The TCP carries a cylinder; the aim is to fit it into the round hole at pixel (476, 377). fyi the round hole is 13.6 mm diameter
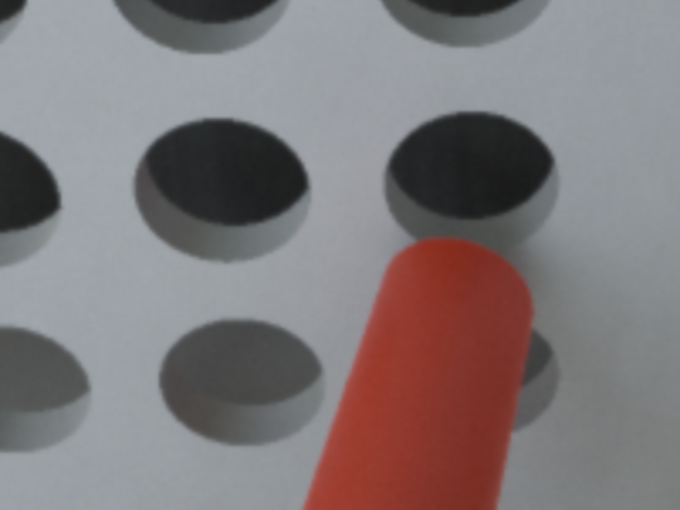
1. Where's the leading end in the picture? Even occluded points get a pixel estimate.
(460,286)
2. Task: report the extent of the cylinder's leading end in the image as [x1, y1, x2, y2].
[404, 239, 517, 332]
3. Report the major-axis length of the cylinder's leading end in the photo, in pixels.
116
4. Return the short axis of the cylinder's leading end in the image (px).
89
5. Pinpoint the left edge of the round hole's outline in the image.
(393,378)
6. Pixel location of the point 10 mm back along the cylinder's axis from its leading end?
(432,392)
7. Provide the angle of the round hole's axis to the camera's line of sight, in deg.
47
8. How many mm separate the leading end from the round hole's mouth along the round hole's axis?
1.1 mm
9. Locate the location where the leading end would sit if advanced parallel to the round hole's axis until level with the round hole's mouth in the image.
(460,276)
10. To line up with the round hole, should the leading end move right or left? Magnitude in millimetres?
1.2 mm right
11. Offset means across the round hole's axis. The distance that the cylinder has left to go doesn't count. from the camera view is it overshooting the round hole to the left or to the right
to the left
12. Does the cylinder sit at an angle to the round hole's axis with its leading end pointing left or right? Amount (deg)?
12 degrees right
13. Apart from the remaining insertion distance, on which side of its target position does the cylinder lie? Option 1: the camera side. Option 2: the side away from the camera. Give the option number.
1
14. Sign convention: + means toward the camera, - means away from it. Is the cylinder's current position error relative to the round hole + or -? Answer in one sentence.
The error is +.
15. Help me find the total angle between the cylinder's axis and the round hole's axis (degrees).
12
